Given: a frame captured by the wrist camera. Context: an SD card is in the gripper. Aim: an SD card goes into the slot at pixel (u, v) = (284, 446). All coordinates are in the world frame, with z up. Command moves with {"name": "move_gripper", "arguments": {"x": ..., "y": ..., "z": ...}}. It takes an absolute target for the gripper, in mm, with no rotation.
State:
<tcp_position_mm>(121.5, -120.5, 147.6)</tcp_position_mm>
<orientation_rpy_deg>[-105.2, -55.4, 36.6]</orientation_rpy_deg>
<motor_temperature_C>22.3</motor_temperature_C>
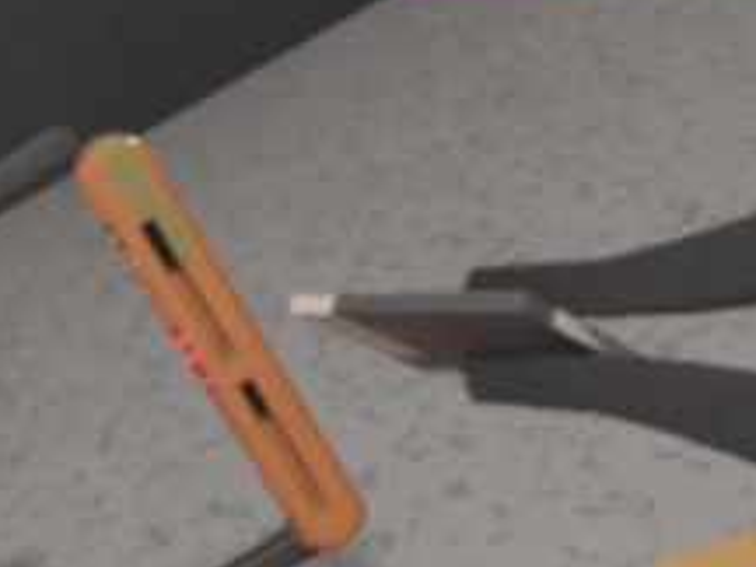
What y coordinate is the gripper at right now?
-120.5

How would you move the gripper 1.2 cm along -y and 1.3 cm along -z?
{"name": "move_gripper", "arguments": {"x": 121.5, "y": -132.5, "z": 134.6}}
